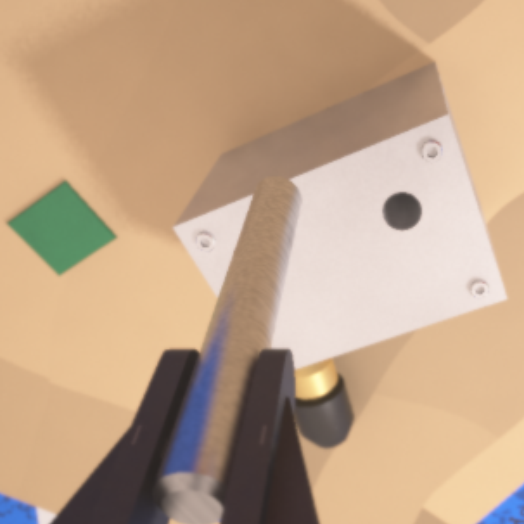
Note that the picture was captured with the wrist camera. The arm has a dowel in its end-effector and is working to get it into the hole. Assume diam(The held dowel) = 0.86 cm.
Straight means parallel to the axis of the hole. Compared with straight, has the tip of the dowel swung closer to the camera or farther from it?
closer

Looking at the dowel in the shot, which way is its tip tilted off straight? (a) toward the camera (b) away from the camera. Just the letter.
a

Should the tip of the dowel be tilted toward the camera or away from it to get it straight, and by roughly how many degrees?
Away from the camera, 5°

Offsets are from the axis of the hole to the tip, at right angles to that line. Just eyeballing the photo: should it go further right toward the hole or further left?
It should go further right.

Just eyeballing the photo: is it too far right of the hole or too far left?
It's too far left.

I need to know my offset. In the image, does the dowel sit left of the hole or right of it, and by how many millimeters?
Left of it, 24.6 mm

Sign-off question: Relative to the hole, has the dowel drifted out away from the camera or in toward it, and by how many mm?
In toward the camera, 8.8 mm
